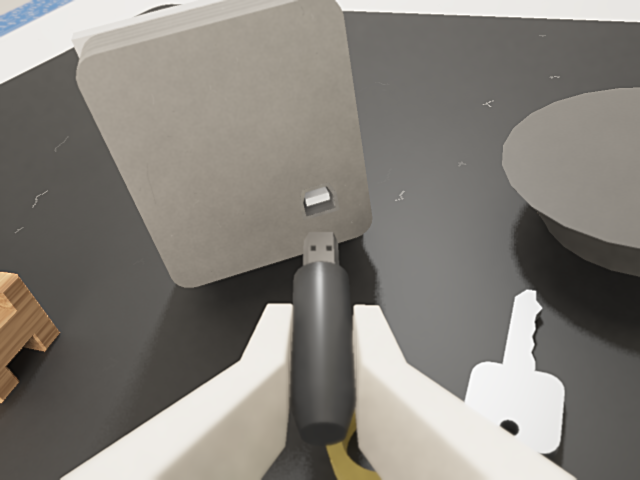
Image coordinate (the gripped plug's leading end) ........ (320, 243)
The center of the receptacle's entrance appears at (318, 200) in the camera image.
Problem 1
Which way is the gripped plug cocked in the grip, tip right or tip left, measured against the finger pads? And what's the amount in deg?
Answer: 1.1° left

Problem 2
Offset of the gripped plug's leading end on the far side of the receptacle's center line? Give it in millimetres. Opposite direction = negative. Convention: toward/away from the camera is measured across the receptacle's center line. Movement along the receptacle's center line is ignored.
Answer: -3

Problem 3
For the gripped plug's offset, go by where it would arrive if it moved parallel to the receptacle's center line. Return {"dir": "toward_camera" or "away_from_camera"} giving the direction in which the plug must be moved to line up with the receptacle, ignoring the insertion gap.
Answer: {"dir": "away_from_camera"}

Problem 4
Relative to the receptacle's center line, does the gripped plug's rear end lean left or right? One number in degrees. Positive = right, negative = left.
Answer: -14.9

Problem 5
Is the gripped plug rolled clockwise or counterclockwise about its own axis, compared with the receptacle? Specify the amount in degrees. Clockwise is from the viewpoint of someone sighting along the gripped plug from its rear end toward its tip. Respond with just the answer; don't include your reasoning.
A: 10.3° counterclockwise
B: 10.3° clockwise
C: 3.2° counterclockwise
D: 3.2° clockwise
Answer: B

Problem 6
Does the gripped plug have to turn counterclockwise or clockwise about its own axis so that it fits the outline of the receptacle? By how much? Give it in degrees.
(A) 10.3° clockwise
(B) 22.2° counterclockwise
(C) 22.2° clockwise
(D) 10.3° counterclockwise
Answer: D

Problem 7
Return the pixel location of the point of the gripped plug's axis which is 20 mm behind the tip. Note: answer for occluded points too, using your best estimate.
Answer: (321, 307)

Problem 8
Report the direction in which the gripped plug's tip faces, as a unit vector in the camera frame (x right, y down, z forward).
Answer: [-0.01, -0.67, 0.74]

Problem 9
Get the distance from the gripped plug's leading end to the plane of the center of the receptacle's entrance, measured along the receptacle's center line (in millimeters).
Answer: 20

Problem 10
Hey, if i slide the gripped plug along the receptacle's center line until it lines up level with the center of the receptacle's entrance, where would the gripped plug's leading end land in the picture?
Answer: (301, 197)
